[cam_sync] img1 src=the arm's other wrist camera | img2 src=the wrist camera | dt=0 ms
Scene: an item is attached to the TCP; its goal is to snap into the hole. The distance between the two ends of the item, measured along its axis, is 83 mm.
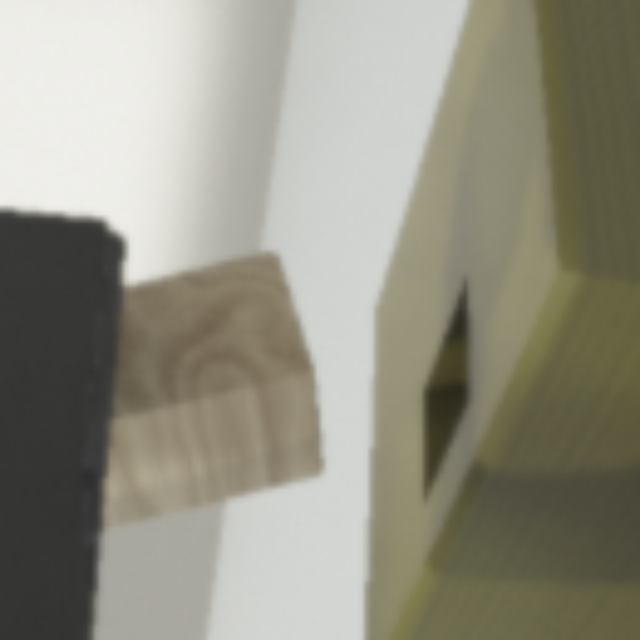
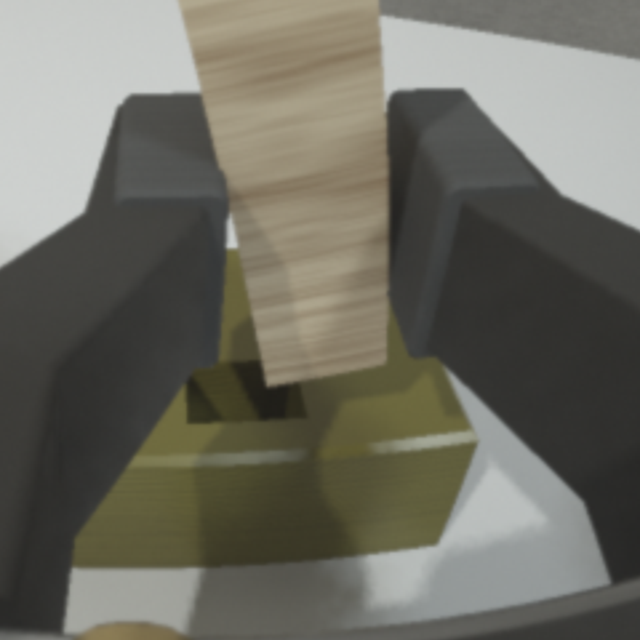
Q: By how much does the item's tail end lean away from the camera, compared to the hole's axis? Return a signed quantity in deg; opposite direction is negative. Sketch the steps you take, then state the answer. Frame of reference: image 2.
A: If it were straight, the item would be seen about 52° from end-on
It's seen about 32° from end-on
Its tail end leans 52 - 32 = 20° toward the camera, so its tip points away from the camera
Answer: -20
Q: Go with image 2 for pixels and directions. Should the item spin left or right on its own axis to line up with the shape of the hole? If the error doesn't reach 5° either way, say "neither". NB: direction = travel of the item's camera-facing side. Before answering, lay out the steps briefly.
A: Across its tip, its midline runs from [266, 349] to [373, 329]
Matched to the hole, that would run from [267, 351] to [373, 328]
So it's rolled about 2° left
Answer: neither
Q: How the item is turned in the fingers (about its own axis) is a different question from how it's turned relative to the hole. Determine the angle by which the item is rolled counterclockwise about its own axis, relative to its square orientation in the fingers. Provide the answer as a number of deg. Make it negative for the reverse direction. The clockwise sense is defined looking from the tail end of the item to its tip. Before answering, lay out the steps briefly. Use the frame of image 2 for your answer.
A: Across its tip, its midline runs from [266, 349] to [373, 329]
Square in the fingers, that would run from [266, 348] to [373, 330]
So it's rolled about 2° counterclockwise
Answer: +2
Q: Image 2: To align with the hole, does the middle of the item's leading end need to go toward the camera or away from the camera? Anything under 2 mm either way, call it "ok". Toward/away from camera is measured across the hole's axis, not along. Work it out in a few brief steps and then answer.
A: Image 2: tip at [320, 340], hole at [243, 390]
Image 1: tip at [303, 365], hole at [445, 393]
Let g be the gap along the axis, d the offset away from image 2's camera, and s the offset to the right in image 2
s ≈ 10.2 mm
In image 2 it looks 7.5 mm out along the axis: 0.74 g + 0.67 d - 0.04 s = 7.5
In image 1 it looks -0.7 mm across the axis (down is positive): -0.92 d - 0.4 s = -0.7
Solving: g = 14.0 mm, d = -3.7 mm
Answer: Away
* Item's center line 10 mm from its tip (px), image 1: [184, 394]
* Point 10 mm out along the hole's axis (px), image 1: [336, 378]
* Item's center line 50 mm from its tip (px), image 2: [283, 48]
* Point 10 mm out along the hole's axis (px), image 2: [248, 340]
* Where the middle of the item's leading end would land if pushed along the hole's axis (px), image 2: [308, 413]
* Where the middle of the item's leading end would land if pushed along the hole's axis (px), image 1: [471, 388]
